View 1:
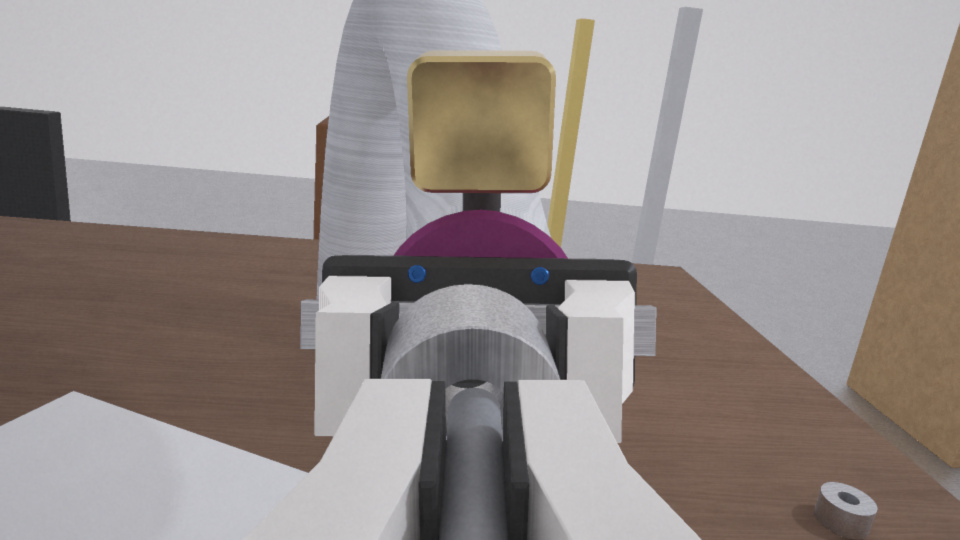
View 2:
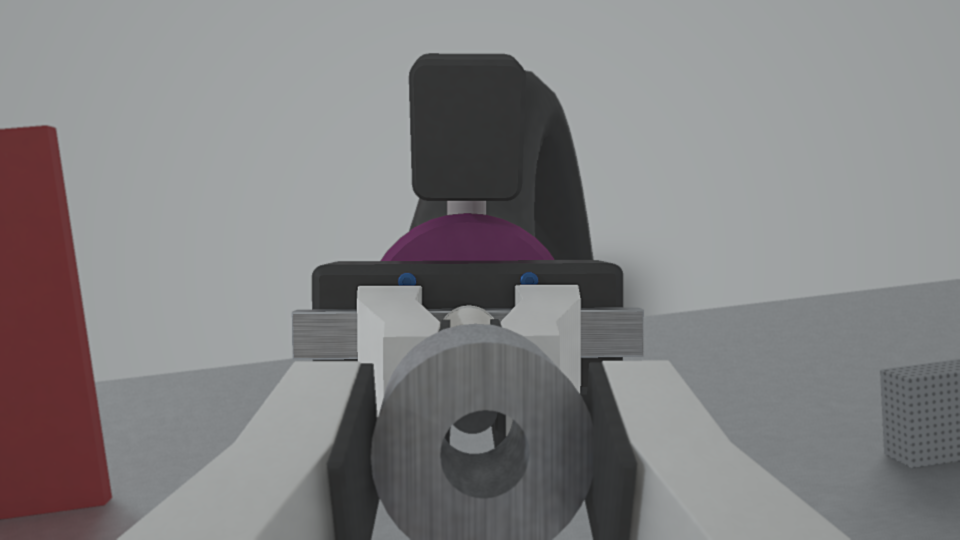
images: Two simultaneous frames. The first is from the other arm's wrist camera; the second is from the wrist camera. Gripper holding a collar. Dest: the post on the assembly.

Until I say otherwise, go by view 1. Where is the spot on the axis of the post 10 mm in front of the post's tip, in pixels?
(474, 377)

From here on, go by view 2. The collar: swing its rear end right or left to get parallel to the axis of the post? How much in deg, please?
3.1° left

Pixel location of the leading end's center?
(475, 416)

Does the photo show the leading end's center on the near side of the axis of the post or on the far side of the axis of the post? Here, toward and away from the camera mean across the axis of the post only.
far side

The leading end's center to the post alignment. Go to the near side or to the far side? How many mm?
1 mm to the near side

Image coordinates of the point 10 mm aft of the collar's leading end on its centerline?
(480, 437)

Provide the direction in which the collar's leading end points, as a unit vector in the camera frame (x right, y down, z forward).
[-0.07, -0.05, 1.00]

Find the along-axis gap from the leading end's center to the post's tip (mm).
1

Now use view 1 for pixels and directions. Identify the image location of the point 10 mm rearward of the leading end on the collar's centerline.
(468, 379)

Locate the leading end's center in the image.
(471, 412)

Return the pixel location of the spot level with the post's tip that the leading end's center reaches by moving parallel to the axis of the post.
(471, 415)

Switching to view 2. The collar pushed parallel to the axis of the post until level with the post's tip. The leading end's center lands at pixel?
(475, 415)

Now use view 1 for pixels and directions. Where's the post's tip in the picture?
(474, 410)

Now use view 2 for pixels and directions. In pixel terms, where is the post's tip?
(472, 409)

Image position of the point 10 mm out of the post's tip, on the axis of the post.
(473, 428)
